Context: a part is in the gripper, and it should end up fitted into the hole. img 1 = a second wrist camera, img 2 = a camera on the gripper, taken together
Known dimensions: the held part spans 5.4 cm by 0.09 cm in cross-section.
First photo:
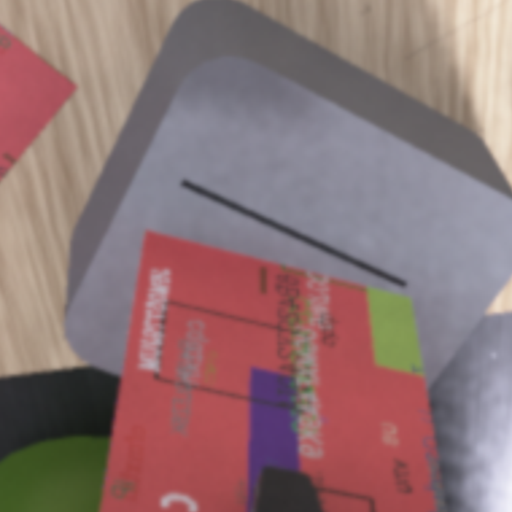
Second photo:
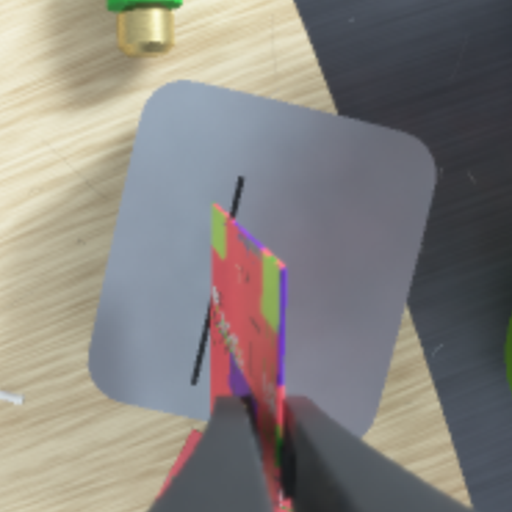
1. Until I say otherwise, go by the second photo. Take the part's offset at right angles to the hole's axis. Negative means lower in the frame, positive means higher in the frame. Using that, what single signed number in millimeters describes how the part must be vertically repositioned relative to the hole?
+6.5 mm

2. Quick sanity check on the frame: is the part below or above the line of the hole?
Below

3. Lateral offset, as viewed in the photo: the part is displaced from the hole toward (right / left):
Left

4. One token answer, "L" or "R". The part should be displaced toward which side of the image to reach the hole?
R

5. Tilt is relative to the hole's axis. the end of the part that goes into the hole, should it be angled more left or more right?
right

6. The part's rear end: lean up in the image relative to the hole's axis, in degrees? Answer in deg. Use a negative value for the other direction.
-4.9

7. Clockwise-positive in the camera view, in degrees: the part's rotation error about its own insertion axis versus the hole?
-12.8°

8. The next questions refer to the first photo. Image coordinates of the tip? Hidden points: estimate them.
(282, 266)

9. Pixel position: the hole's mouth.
(300, 236)

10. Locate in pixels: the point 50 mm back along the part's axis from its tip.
(284, 438)

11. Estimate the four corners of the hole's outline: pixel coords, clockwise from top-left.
(186, 180), (405, 281), (401, 287), (183, 187)

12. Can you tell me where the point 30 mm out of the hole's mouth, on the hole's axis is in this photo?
(319, 314)

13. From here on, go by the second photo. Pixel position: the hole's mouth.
(217, 282)

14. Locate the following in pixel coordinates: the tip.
(212, 317)

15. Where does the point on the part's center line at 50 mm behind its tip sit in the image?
(242, 380)

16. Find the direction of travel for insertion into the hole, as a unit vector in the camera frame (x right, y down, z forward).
[-0.01, -0.17, 0.98]

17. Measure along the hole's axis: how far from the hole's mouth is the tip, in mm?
17.4 mm

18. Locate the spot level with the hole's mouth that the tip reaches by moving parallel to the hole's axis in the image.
(210, 307)

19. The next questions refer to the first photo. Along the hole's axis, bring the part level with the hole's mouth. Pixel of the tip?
(272, 223)

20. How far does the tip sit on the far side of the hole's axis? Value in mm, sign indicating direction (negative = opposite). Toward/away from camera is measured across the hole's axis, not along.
-4.5

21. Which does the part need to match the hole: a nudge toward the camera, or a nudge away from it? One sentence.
It needs a nudge away from the camera.
